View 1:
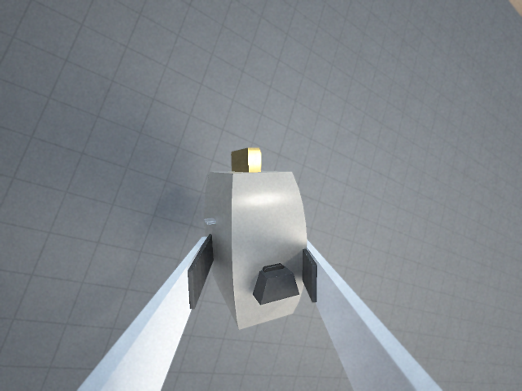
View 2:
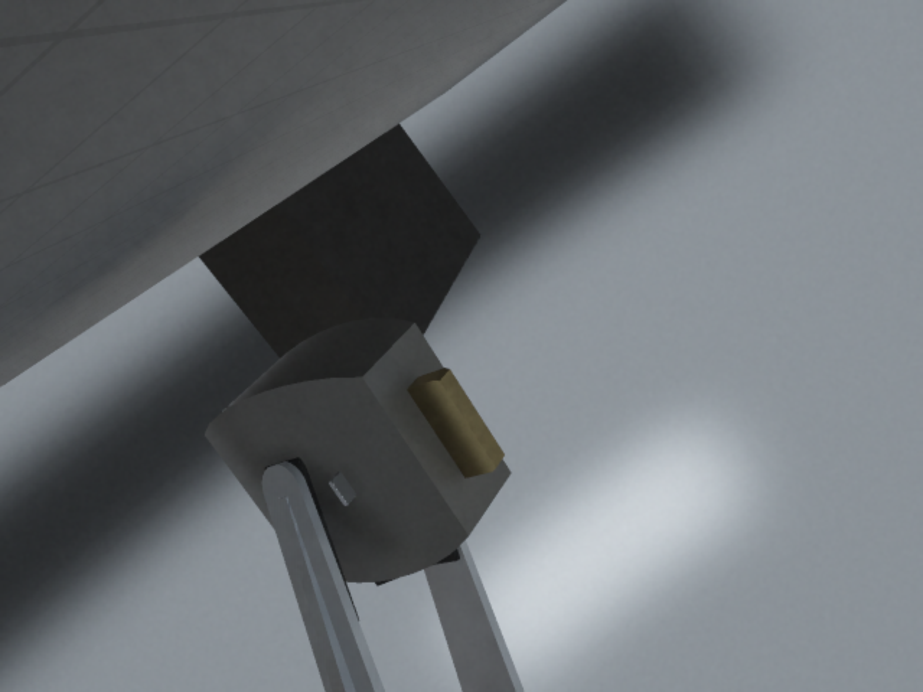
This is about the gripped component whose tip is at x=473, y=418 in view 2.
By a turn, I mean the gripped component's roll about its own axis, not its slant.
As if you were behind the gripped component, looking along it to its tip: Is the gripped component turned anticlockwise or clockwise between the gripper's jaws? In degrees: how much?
20° clockwise

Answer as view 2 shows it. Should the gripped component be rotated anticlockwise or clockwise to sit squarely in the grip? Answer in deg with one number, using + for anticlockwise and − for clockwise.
-20

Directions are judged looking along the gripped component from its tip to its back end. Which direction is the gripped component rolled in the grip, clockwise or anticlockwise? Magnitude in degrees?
20° anticlockwise
